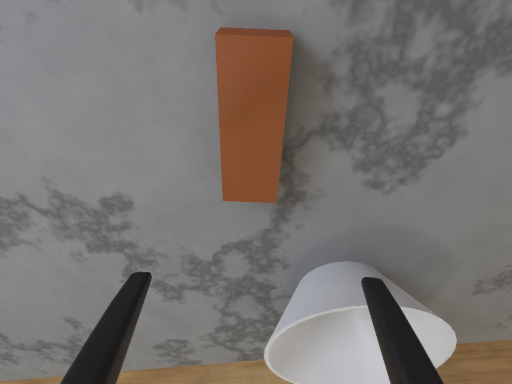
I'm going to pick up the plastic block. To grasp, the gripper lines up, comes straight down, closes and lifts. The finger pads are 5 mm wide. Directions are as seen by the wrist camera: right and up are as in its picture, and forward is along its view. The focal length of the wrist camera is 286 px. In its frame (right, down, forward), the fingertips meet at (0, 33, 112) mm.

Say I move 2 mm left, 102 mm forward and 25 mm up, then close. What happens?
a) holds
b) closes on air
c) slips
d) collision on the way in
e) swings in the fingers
b

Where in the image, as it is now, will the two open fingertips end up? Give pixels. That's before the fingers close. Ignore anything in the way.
(198, 201) and (308, 203)

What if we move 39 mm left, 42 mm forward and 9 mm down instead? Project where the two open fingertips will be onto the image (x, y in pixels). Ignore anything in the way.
(107, 269) and (260, 272)

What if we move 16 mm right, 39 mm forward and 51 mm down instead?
(207, 349) and (364, 354)

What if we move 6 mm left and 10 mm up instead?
(137, 249) and (347, 254)

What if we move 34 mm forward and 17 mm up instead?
(175, 223) and (336, 226)

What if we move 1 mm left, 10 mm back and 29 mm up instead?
(138, 202) and (369, 207)

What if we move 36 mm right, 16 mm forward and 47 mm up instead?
(245, 159) and (429, 163)

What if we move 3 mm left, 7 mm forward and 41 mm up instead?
(150, 171) and (348, 175)

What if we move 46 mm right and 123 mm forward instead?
(262, 231) and (362, 233)
